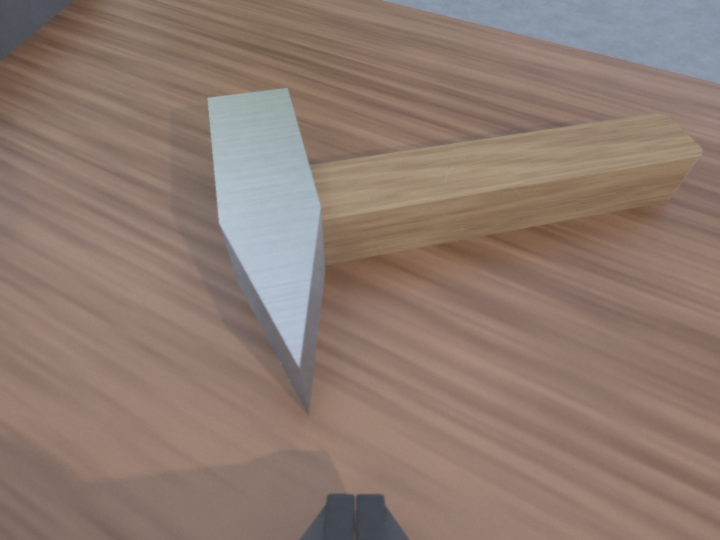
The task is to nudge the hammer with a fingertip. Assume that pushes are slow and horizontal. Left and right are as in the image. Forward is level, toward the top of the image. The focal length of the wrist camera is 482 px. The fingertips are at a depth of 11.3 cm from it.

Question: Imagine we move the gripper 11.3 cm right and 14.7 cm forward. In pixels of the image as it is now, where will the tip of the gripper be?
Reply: (624, 140)

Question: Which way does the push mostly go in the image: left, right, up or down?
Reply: up

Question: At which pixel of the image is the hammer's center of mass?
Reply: (288, 205)

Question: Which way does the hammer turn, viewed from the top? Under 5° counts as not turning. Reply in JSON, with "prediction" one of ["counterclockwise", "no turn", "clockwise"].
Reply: {"prediction": "counterclockwise"}
